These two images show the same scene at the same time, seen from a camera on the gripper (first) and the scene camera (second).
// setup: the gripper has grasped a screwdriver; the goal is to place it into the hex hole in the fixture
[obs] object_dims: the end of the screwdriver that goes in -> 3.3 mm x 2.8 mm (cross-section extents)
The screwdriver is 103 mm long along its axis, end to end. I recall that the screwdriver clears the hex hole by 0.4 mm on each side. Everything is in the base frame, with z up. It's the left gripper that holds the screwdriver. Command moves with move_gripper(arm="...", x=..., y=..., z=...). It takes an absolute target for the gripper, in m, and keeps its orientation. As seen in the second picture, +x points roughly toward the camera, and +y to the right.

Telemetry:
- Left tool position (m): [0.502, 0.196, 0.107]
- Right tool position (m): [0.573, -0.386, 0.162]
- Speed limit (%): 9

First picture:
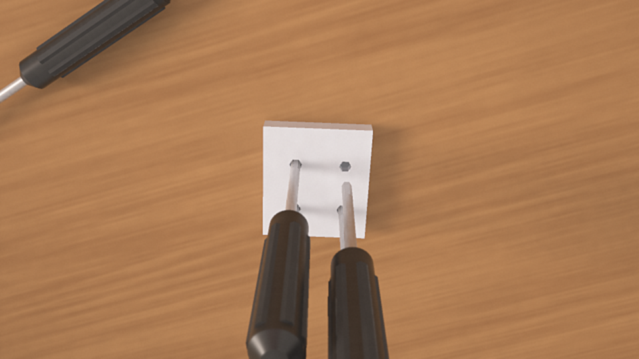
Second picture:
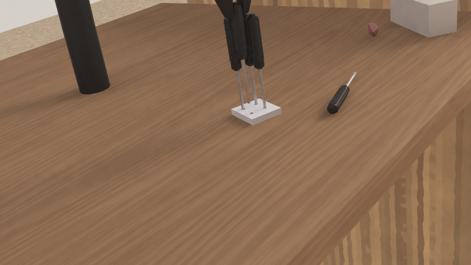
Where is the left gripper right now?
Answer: [0.502, 0.196, 0.107]
